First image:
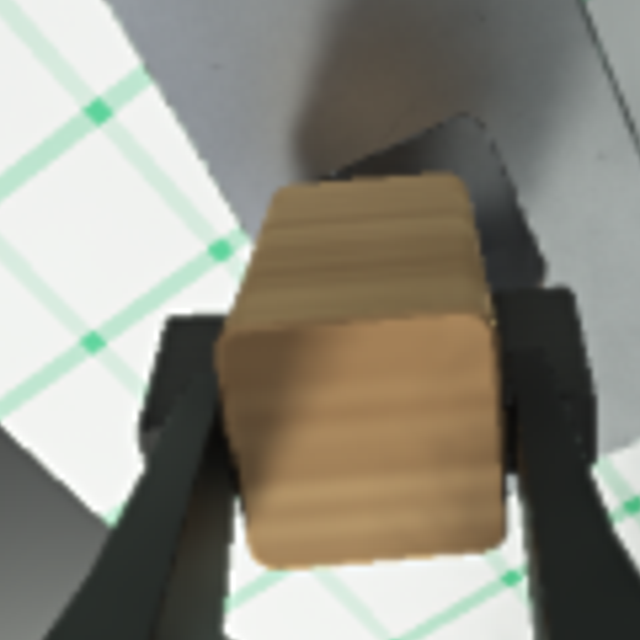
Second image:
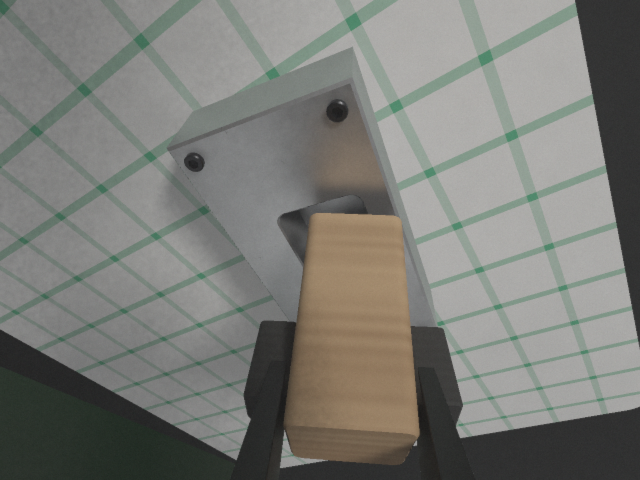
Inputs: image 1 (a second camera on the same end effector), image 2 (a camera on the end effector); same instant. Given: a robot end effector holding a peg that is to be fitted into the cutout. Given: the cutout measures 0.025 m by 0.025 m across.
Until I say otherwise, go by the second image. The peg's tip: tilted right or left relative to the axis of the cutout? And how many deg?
right, 0.6°
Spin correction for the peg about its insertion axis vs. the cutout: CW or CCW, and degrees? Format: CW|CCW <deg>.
CCW 21.2
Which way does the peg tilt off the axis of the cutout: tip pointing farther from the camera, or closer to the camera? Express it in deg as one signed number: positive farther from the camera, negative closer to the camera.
-7.2
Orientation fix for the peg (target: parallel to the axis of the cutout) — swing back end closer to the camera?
yes
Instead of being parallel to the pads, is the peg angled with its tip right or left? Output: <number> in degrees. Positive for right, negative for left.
1.0
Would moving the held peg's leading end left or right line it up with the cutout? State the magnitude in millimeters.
left, 6.5 mm
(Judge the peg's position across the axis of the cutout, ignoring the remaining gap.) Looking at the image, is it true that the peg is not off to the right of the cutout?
No
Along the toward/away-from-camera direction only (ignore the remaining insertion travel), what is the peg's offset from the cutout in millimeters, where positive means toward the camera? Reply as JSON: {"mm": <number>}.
{"mm": 2.3}
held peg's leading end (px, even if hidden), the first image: (377, 274)
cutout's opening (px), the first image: (426, 239)
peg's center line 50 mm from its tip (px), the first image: (368, 433)
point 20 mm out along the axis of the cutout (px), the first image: (430, 306)
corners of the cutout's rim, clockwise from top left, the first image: (293, 196), (474, 110), (554, 280), (384, 355)
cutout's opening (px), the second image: (331, 238)
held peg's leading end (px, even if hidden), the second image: (353, 243)
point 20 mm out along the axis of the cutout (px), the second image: (327, 288)
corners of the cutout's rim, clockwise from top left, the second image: (275, 217), (358, 193), (384, 257), (309, 274)
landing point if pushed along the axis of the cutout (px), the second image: (353, 232)
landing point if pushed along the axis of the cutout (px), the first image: (377, 259)
